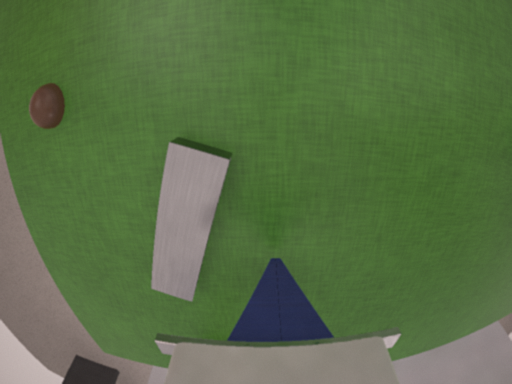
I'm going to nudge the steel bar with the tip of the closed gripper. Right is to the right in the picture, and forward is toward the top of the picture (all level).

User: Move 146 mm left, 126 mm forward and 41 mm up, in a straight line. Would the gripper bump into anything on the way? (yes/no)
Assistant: no

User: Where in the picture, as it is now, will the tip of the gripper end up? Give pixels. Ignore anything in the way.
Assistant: (28, 108)

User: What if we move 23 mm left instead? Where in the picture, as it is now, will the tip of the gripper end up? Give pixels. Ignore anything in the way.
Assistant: (244, 259)

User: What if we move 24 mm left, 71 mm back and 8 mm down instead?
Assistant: (245, 309)

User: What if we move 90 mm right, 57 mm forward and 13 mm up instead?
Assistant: (411, 198)
